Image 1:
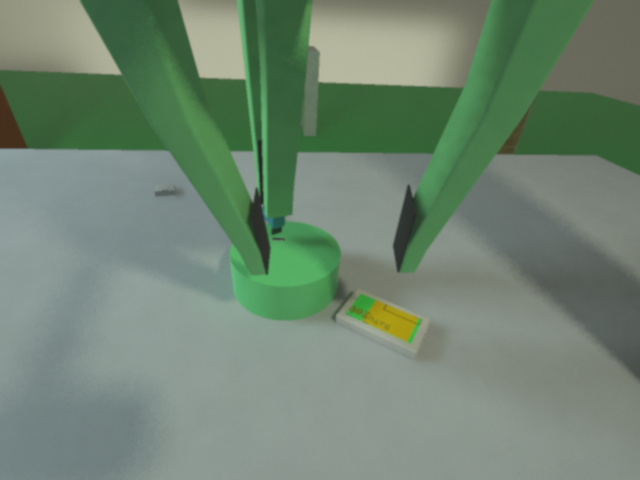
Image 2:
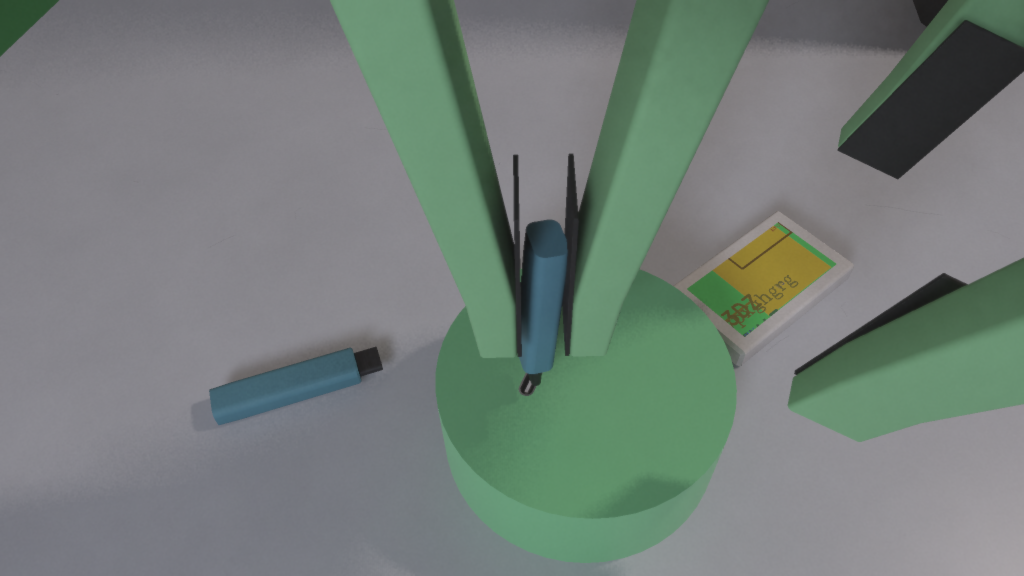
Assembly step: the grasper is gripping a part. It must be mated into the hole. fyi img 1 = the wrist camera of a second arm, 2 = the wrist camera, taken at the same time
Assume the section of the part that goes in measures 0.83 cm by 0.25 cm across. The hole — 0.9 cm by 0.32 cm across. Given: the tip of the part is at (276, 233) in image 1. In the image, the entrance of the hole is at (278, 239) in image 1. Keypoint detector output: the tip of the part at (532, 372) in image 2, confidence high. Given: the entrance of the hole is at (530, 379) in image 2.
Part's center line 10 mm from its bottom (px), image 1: (276, 221)
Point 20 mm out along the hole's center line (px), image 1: (278, 215)
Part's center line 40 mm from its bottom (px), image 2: (544, 266)
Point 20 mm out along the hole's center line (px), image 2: (530, 335)
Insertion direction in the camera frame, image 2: [0.02, 0.62, 0.78]
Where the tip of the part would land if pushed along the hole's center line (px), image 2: (532, 384)
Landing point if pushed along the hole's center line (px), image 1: (276, 239)

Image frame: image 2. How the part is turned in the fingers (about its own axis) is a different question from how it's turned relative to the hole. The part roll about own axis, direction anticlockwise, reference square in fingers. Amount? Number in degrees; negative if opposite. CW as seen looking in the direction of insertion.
14

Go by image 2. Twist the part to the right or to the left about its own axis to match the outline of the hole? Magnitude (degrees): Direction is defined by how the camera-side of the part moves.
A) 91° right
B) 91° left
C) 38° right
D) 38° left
D

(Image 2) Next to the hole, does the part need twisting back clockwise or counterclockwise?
clockwise

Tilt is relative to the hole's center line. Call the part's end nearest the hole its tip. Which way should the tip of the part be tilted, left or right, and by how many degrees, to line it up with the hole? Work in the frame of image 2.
Right, 3 degrees

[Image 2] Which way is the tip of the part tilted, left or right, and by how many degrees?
Left, 3 degrees

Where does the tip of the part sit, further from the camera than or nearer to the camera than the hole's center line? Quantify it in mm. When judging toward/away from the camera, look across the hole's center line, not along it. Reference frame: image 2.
Nearer, 1.4 mm

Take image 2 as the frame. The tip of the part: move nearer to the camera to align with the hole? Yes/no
No

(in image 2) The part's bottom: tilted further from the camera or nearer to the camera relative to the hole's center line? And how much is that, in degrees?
Nearer, 2°

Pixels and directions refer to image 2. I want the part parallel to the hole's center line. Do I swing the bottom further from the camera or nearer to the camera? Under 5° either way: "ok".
ok
